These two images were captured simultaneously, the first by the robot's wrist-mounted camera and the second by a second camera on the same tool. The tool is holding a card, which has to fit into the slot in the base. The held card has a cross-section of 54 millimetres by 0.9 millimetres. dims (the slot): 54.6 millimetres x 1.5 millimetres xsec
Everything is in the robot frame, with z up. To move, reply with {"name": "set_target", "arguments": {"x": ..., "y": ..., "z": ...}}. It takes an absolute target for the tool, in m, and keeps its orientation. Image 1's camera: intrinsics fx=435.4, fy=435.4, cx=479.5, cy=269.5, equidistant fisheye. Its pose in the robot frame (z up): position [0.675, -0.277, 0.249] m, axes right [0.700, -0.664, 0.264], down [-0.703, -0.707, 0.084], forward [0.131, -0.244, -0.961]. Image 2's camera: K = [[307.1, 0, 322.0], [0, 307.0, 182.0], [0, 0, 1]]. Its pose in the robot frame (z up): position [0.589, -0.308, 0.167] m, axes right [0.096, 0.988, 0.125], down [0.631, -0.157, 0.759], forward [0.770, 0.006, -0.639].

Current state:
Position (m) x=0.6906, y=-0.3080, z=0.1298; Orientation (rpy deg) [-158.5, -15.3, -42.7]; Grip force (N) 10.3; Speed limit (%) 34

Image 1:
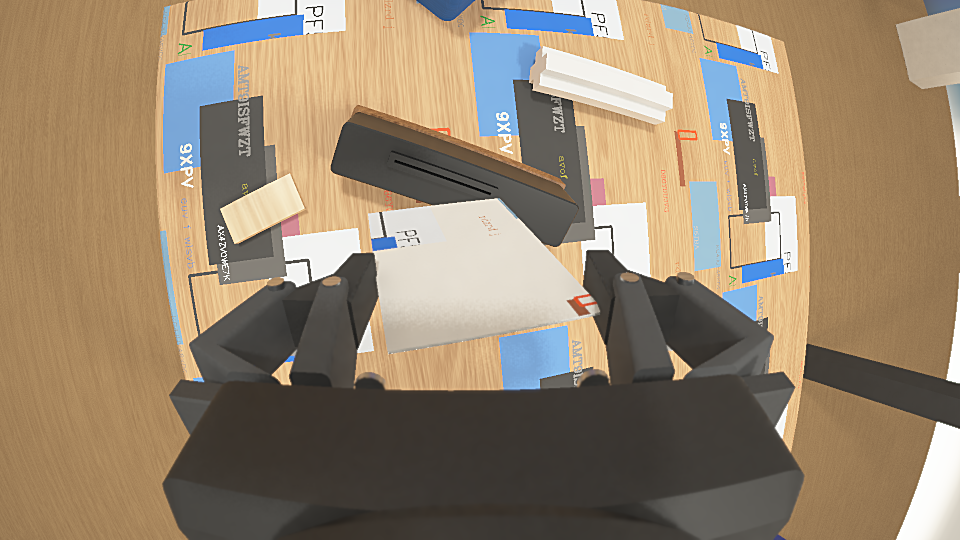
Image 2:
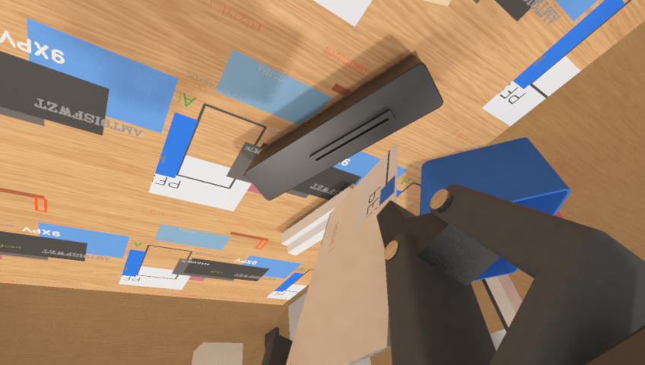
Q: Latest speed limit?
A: 34%

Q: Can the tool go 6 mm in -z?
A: {"name": "set_target", "arguments": {"x": 0.6906, "y": -0.3080, "z": 0.1238}}

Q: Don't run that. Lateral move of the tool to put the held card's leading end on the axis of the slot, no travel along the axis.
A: {"name": "set_target", "arguments": {"x": 0.6915, "y": -0.3154, "z": 0.1285}}
